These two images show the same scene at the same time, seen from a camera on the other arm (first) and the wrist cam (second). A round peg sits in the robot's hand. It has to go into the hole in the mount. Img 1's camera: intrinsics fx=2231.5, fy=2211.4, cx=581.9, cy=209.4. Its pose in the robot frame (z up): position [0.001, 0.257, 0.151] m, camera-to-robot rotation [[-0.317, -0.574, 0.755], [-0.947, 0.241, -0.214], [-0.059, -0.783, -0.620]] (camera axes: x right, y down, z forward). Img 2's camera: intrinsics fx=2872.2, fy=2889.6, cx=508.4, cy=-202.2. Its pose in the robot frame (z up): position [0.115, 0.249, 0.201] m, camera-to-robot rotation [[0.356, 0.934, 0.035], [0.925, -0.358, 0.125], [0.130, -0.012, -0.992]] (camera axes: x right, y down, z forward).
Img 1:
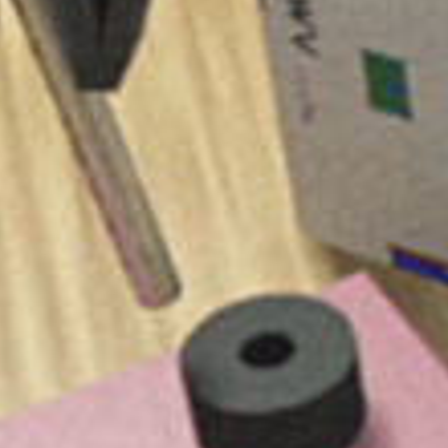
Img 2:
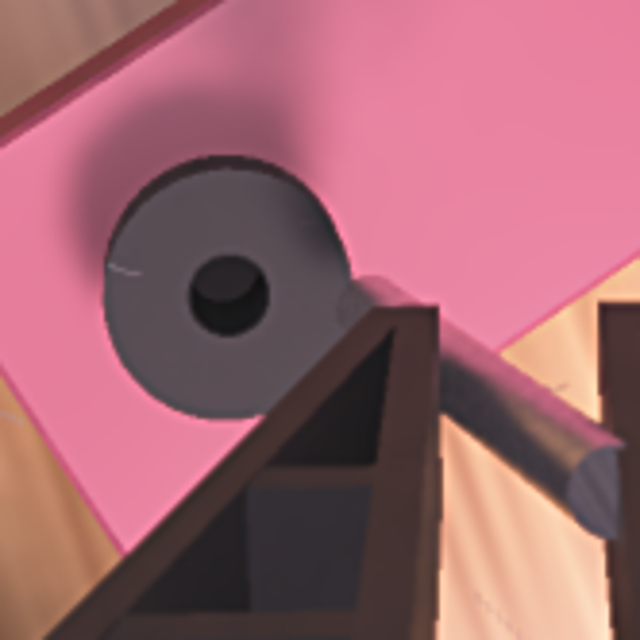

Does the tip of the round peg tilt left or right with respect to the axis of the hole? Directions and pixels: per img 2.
Left
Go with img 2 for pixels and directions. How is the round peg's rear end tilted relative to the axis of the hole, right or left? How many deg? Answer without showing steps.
7.6 degrees right
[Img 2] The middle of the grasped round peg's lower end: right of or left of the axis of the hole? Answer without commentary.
Right
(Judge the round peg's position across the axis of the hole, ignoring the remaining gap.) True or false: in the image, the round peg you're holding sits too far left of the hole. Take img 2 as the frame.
False
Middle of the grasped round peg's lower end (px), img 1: (160, 294)
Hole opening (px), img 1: (267, 349)
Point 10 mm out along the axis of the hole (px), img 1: (249, 258)
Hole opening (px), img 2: (228, 295)
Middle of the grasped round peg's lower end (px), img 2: (370, 309)
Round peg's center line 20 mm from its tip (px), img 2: (452, 371)
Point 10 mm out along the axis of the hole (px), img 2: (234, 323)
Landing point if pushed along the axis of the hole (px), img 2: (361, 292)
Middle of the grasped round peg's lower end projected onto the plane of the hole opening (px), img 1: (173, 351)
